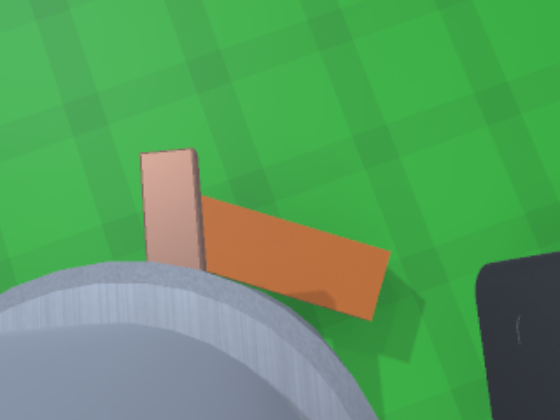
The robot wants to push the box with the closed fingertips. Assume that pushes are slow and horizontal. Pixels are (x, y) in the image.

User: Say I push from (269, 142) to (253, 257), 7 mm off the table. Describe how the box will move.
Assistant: It slides, and turns counterclockwise by about 35° (seen from above).

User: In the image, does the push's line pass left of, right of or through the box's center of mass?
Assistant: Left of it

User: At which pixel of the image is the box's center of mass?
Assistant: (284, 259)

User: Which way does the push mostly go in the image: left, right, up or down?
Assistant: down
